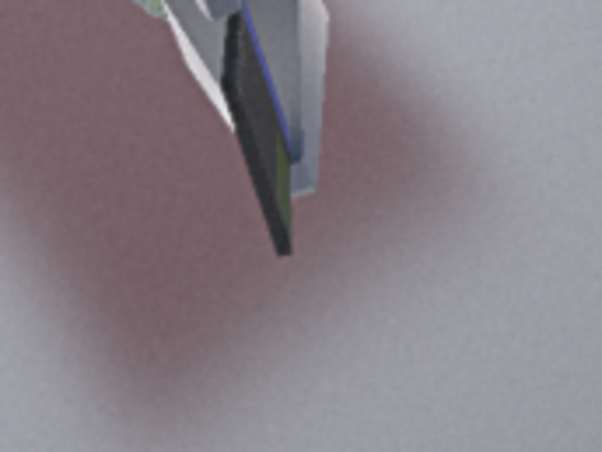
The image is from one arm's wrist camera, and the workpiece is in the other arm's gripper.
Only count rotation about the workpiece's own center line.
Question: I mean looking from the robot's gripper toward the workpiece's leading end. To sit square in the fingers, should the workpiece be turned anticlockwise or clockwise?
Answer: Clockwise
